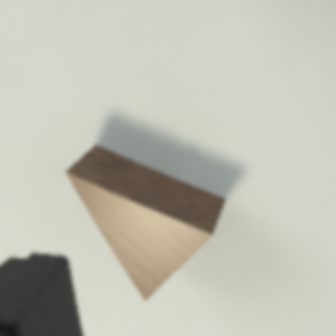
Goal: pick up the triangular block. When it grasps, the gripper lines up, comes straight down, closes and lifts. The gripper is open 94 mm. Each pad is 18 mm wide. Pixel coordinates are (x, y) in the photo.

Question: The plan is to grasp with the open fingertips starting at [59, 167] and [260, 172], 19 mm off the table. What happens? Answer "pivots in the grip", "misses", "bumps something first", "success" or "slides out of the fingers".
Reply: success
